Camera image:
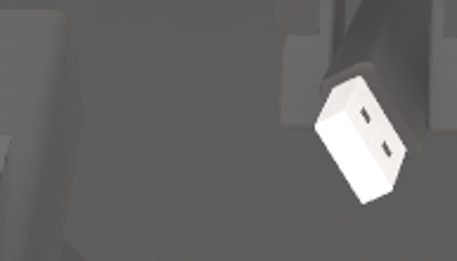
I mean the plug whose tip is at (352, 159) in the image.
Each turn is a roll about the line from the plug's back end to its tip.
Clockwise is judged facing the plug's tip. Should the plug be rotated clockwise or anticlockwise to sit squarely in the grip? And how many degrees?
Clockwise, 28°
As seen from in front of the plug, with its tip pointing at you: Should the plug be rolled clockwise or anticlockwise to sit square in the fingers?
Clockwise
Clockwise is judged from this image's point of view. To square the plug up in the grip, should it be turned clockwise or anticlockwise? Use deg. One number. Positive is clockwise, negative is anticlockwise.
28
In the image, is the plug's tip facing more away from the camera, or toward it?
Toward
